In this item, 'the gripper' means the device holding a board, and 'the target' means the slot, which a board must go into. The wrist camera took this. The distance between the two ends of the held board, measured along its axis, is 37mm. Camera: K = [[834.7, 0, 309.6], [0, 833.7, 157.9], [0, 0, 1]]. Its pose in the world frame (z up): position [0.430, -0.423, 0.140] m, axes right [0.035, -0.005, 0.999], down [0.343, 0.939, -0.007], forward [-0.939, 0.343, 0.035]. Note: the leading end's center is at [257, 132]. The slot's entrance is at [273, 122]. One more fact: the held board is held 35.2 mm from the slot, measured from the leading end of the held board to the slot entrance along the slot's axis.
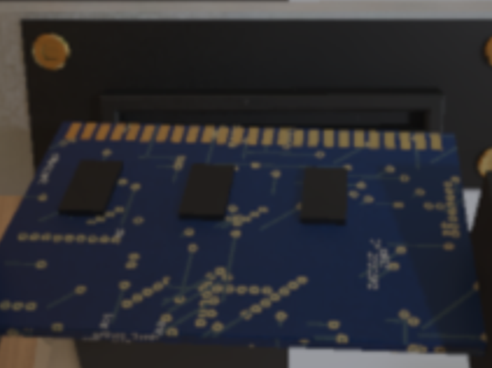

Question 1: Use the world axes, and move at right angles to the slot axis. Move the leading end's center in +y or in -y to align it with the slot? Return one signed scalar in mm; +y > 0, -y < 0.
7
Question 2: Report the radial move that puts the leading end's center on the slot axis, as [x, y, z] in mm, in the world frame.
[0.5, 7.0, 1.9]
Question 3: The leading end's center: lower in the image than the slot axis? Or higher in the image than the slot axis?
higher
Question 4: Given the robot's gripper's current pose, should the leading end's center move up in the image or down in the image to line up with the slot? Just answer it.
down
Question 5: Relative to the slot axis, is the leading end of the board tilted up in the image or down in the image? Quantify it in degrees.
up, 20 deg
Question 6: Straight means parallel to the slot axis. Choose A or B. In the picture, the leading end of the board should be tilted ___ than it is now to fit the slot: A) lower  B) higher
A
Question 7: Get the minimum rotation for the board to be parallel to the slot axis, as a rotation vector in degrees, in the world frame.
[0, -5, -20]
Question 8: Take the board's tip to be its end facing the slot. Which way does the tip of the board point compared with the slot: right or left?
Right
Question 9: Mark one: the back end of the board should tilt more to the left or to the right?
right
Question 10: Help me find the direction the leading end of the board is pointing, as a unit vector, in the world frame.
[-0.96, -0.27, 0.09]
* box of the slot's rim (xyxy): [118, 112, 426, 133]
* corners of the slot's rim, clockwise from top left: [118, 113], [426, 112], [426, 131], [119, 133]
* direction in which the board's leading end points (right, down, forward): [0.05, -0.58, 0.81]
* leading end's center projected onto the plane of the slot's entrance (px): [262, 83]
